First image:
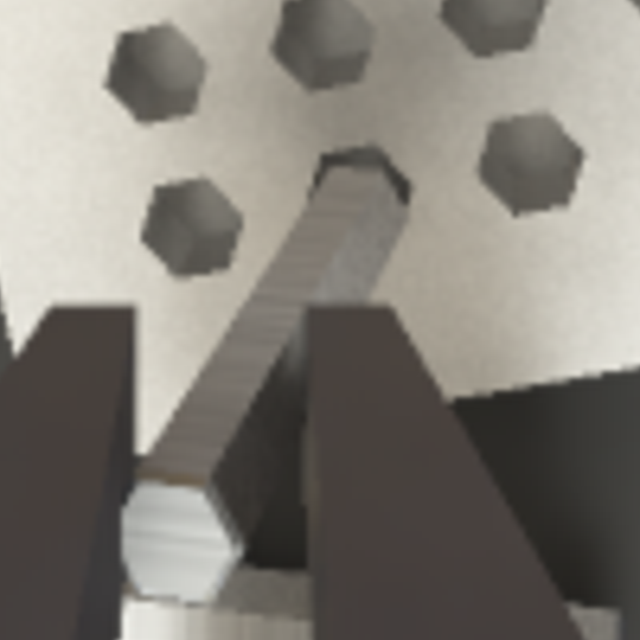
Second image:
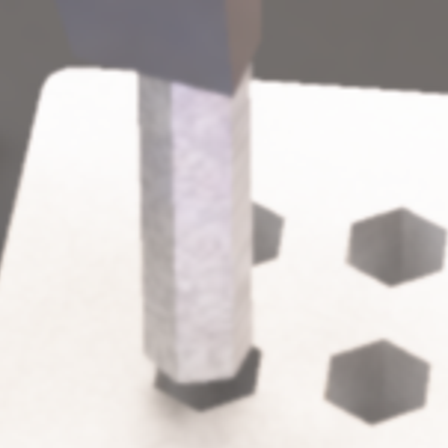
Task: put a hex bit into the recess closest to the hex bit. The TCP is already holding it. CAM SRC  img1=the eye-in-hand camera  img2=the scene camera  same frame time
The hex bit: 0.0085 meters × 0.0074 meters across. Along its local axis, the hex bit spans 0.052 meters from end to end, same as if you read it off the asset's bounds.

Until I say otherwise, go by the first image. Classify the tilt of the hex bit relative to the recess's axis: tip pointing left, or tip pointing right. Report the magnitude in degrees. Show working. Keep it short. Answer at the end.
Tip at (358, 211)
50 mm back along its center line: (183, 519)
If it were straight, that would be at (284, 501)
The difference has a component of 93.1 px left
At about 17.46 px/mm, that's 93.1 / 17.46 = 5.3 mm
Its rear end leans asin(5.3 / 50) = 6° that way, so its tip points right
Answer: Right, 6°

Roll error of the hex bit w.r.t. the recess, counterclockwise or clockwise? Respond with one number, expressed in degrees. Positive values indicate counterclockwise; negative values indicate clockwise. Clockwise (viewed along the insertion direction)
-13

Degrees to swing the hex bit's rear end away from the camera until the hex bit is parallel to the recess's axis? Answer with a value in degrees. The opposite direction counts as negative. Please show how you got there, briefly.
Tip at (358, 211)
50 mm back along its center line: (183, 519)
If it were straight, that would be at (284, 501)
The difference has a component of 51.0 px farther from the camera
At about 16.95 px/mm, that's 51.0 / 16.95 = 3.0 mm
Its rear end leans asin(3.0 / 50) = 3° that way, so its tip points closer to the camera
Answer: -3

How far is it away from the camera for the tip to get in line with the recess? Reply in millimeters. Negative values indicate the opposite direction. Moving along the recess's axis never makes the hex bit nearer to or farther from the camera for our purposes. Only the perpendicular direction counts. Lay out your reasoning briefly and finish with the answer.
The first image: tip at (358, 211), recess at (359, 196)
The second image: tip at (198, 353), recess at (208, 368)
Let g be the gap along the axis, d the offset away from the first image's camera, and s the offset to the right in the first image
s ≈ 0.3 mm
In the first image it looks 1.1 mm out along the axis: 0.32 g + 0.95 d = 1.1
In the second image it looks 1.1 mm out along the axis: 0.67 g + 0.45 d - 0.59 s = 1.1
Solving: g = 1.5 mm, d = 0.7 mm
Answer: -0.7
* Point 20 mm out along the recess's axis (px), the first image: (335, 285)
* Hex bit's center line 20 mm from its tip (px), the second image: (195, 148)
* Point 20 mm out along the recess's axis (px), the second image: (201, 186)
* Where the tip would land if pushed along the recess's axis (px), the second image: (198, 366)
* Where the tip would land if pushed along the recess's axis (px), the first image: (360, 205)

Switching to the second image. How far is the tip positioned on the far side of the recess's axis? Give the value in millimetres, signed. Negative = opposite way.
0.2
